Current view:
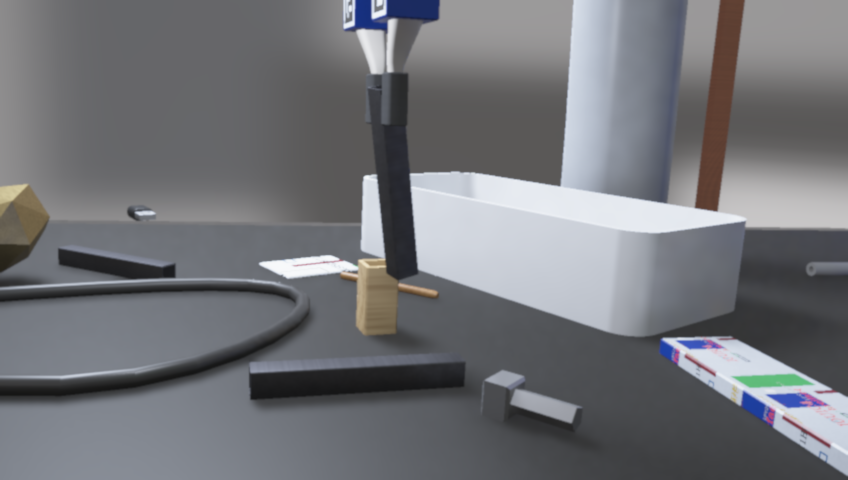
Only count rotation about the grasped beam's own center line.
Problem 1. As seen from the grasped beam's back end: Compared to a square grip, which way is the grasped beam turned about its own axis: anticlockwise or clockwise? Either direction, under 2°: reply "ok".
anticlockwise

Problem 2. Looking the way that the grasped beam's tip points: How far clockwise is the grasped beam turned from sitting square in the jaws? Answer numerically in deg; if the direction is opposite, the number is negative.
-11

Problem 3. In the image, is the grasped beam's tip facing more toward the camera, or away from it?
away

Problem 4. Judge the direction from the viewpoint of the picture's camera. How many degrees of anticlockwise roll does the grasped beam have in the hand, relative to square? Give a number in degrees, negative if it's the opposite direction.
11
